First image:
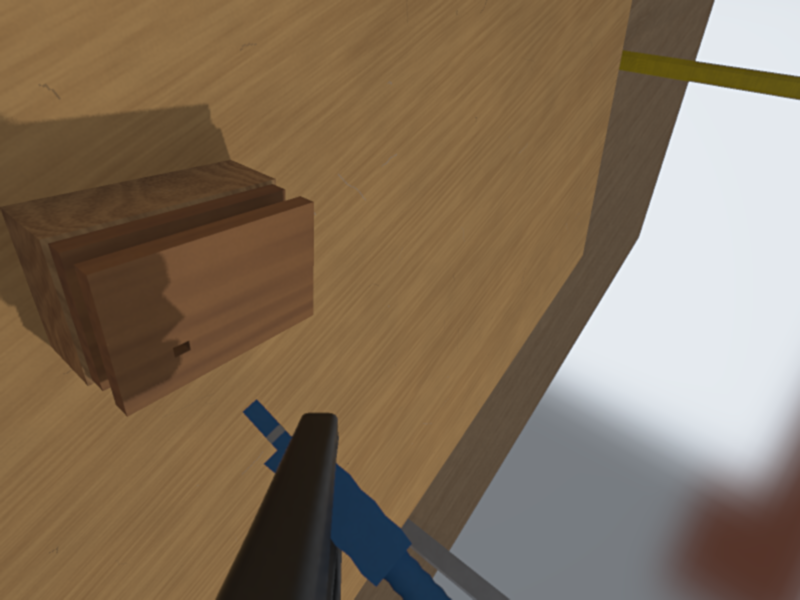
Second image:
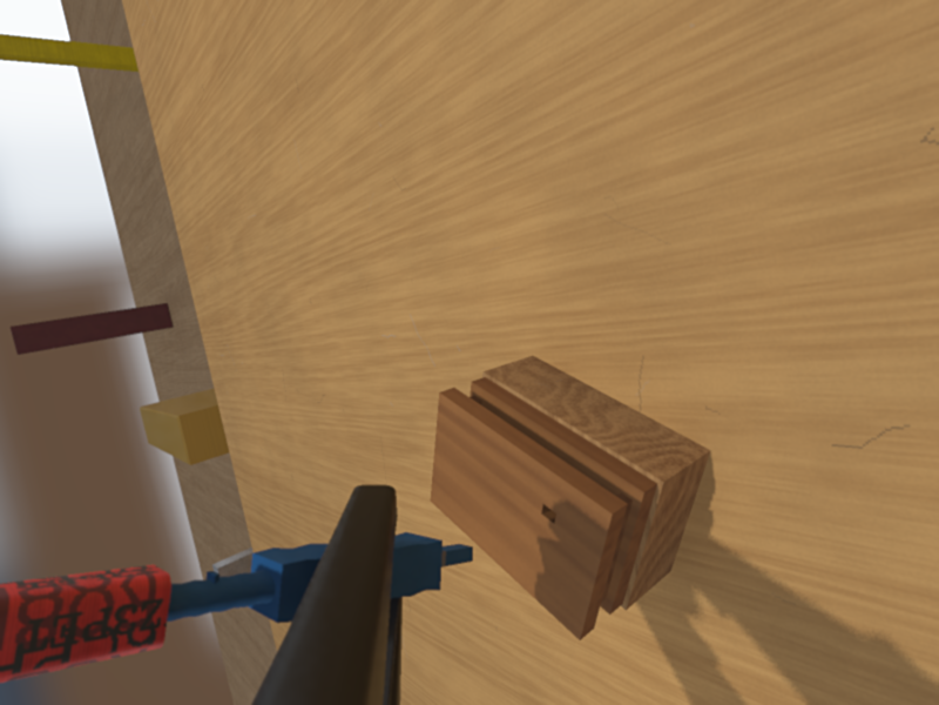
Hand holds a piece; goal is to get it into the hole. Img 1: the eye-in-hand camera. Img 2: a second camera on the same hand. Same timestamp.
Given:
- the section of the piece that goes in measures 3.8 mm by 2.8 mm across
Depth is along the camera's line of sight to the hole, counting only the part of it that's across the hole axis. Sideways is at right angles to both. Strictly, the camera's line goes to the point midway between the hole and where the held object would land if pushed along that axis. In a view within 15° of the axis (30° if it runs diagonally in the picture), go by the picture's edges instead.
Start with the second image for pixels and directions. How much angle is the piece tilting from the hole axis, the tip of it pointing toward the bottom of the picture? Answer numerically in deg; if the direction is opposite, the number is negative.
14

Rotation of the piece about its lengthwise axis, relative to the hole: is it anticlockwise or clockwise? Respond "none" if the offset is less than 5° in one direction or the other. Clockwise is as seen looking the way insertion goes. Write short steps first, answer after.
Across its tip, its midline runs from [466, 559] to [466, 545]
Matched to the hole, that would run from [463, 558] to [468, 546]
So it's rolled about 27° anticlockwise
Final answer: anticlockwise

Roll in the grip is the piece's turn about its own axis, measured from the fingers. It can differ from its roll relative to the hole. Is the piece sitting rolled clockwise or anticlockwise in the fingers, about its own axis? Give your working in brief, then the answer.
Across its tip, its midline runs from [466, 559] to [466, 545]
Square in the fingers, that would run from [463, 558] to [468, 546]
So it's rolled about 28° anticlockwise
Final answer: anticlockwise

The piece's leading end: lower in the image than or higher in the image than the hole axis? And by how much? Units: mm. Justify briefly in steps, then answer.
Tip at [466, 552], hole at [548, 513]
Gap along the axis ≈ 24.0 mm
Pushed straight in, it lands at [547, 505]
Its miss has a component of 8.2 px toward the top of the picture
Scale that way ≈ 4.71 px/mm
Offset = 8.2 / 4.71 = 1.7 mm
Final answer: higher, 1.7 mm

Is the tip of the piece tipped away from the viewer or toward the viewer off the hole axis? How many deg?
away, 16°

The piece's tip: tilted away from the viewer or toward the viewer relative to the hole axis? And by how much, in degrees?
away, 16°

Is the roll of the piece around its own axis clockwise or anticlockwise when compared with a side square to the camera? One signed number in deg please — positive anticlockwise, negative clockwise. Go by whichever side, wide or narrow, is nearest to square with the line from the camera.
-16
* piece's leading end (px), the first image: [250, 406]
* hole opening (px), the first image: [182, 349]
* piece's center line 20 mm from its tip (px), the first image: [315, 476]
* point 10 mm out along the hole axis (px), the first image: [207, 369]
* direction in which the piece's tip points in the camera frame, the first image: [-0.72, -0.65, 0.24]
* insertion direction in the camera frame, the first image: [-0.78, -0.39, 0.49]
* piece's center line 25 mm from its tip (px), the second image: [360, 570]
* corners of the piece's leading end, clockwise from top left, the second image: [459, 543], [473, 546], [473, 561], [459, 558]
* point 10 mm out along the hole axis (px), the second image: [517, 532]
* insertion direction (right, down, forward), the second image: [0.76, -0.20, 0.62]
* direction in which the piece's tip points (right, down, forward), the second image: [0.70, 0.15, 0.69]
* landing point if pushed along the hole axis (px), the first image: [186, 353]

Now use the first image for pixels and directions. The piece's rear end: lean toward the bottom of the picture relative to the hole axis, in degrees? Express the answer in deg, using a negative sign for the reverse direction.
8
